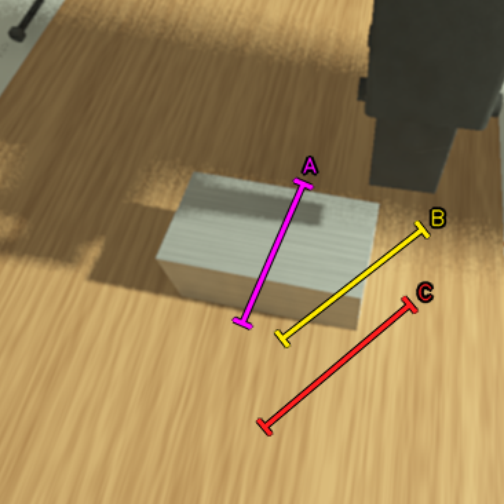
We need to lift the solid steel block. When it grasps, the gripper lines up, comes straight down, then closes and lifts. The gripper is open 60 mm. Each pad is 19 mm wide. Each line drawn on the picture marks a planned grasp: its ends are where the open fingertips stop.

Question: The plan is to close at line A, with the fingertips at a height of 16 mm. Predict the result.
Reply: It's held firmly, and lifts cleanly.
